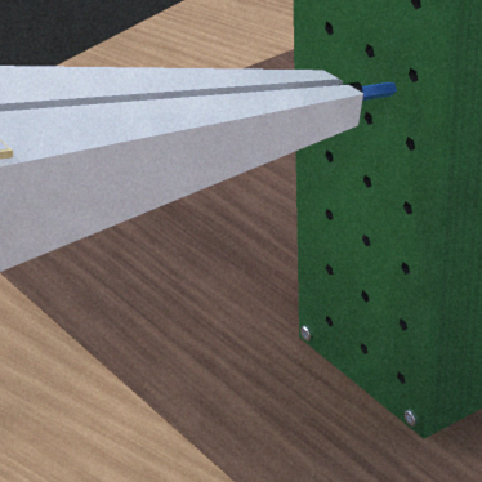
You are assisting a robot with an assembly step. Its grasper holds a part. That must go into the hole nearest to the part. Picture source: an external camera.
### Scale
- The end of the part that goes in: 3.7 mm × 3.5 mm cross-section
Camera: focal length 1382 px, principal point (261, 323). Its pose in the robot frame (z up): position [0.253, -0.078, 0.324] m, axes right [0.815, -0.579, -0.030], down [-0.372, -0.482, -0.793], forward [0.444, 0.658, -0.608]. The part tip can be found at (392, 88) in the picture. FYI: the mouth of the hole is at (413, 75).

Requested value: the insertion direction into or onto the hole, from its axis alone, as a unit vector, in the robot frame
[1.00, 0.00, 0.00]
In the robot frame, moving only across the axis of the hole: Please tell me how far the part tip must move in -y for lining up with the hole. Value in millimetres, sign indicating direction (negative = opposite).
0.8
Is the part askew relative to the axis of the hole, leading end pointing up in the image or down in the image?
down
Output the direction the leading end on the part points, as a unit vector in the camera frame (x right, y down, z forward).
[0.81, -0.22, 0.55]
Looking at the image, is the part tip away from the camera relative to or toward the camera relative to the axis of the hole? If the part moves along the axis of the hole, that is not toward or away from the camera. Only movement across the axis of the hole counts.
away
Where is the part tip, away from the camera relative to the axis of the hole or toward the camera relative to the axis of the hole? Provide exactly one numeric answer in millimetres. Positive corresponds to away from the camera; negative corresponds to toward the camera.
1.8
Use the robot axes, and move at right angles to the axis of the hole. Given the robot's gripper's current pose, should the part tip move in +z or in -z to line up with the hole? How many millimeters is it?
+z, 2.0 mm
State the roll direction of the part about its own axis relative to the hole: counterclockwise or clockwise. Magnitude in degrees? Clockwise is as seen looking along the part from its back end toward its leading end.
Hard to tell from this view: probably between 13° counterclockwise and 49° counterclockwise. A closer look or another angle would help.
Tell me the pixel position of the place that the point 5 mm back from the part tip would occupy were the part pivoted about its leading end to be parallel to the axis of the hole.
(377, 94)
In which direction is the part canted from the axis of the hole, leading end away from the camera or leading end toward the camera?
away
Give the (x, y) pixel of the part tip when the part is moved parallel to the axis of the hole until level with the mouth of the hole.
(410, 81)
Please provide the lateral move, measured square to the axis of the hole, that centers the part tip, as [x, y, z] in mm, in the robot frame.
[0.0, -0.8, 2.0]
